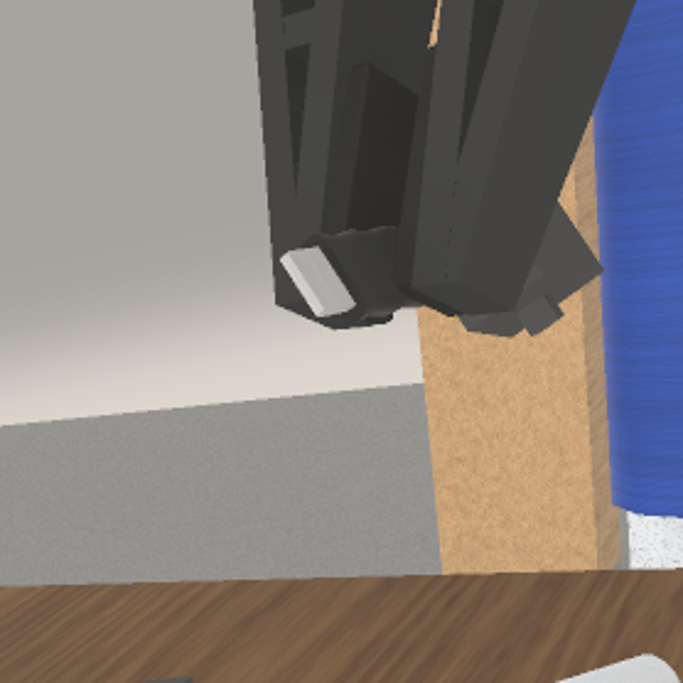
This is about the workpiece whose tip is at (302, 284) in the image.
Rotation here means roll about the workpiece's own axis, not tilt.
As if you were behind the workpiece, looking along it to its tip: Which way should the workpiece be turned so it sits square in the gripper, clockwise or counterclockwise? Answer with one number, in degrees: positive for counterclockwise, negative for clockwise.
30.3

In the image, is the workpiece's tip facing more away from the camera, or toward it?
Toward
